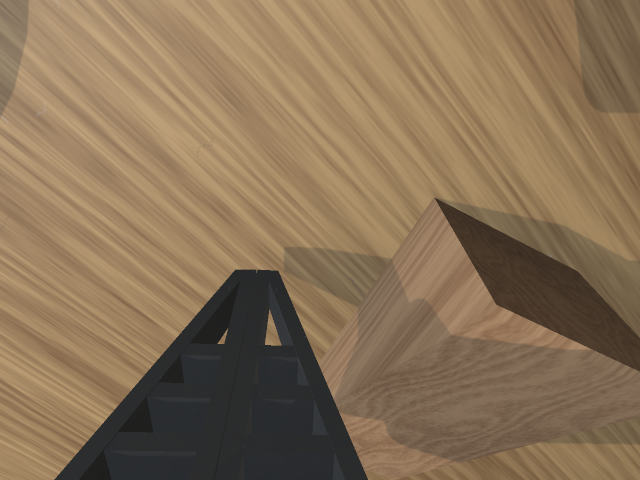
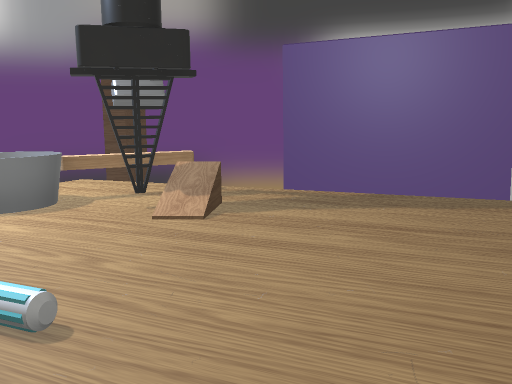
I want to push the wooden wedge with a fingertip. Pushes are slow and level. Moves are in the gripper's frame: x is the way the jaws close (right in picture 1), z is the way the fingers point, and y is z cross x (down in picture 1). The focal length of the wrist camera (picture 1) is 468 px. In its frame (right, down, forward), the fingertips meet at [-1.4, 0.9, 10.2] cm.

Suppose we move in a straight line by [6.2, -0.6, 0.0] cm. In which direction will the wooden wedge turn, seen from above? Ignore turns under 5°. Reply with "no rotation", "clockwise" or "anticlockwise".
clockwise
